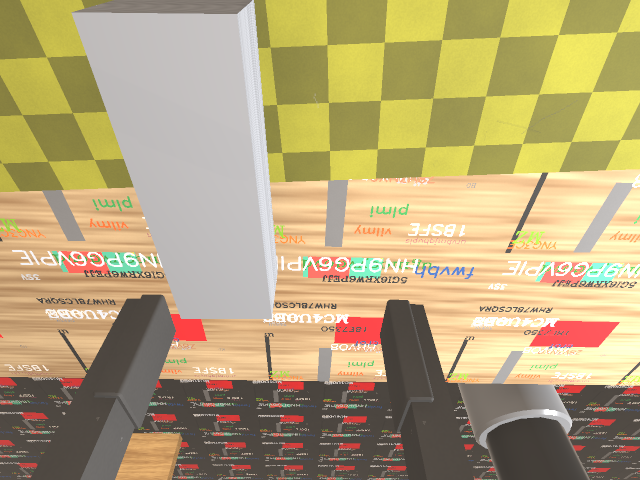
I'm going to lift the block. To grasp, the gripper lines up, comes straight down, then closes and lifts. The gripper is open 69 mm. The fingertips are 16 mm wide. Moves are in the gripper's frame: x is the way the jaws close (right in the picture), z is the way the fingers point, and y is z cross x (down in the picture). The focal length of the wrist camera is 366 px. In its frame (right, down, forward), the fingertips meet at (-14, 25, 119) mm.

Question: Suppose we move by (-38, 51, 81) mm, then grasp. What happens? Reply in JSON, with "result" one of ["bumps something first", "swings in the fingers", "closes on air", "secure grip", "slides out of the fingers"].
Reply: {"result": "secure grip"}

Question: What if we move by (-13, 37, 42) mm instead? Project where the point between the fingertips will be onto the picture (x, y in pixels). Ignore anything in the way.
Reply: (261, 295)

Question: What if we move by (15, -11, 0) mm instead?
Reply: (326, 292)

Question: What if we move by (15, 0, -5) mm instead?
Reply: (322, 328)

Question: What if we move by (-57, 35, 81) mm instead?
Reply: (189, 239)

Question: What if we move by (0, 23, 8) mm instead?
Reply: (281, 338)

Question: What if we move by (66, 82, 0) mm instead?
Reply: (424, 430)

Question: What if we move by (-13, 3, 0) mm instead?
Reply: (237, 320)
